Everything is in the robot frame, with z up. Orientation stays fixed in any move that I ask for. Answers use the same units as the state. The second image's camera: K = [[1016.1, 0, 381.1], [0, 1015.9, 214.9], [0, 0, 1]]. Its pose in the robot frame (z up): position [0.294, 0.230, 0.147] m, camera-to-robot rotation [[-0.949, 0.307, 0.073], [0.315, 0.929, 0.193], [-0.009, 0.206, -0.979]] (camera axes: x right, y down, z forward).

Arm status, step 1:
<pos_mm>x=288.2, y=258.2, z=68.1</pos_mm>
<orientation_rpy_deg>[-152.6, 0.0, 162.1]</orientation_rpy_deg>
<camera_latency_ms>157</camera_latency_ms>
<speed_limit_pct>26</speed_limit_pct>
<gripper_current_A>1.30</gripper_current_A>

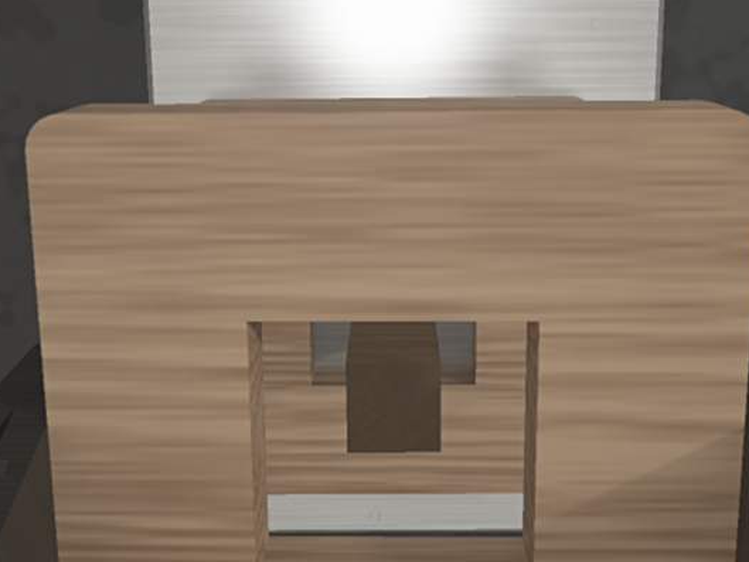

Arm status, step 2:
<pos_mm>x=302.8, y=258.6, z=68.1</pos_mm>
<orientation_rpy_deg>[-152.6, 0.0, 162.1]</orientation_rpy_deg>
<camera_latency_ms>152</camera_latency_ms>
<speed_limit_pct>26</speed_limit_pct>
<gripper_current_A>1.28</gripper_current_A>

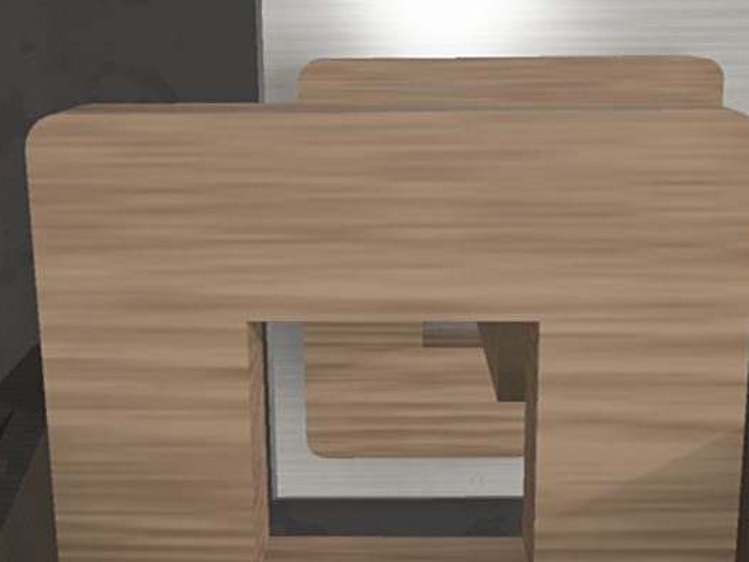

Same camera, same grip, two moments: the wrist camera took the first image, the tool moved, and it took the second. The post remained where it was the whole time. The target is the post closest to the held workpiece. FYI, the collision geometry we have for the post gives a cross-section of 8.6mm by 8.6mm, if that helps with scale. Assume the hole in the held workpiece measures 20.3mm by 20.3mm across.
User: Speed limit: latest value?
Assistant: 26%
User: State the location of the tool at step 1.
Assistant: x=288.2, y=258.2, z=68.1
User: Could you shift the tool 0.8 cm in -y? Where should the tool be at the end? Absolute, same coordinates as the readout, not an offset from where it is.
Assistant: x=302.8, y=250.6, z=68.1
